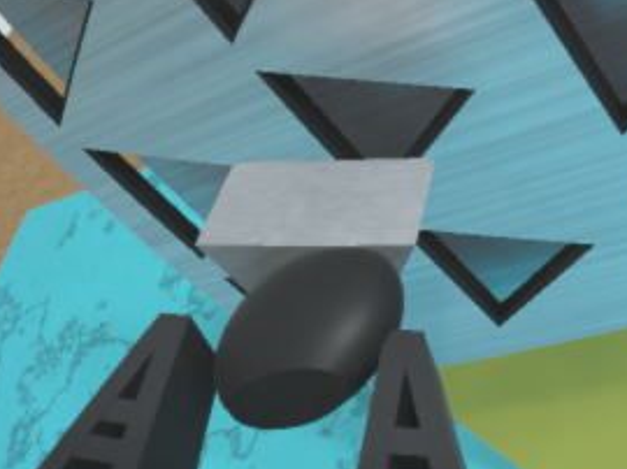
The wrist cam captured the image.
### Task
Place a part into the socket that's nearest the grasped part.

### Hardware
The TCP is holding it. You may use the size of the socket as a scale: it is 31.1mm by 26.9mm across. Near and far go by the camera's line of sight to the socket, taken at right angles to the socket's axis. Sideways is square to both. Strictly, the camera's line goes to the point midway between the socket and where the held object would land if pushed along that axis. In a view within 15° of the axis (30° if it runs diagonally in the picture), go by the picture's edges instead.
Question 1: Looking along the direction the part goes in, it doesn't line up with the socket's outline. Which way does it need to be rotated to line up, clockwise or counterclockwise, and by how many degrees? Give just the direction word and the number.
clockwise 8
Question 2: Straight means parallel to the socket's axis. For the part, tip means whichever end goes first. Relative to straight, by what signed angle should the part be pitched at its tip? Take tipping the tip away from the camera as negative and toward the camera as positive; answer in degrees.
+9°
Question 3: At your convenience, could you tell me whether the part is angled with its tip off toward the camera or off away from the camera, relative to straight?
Away
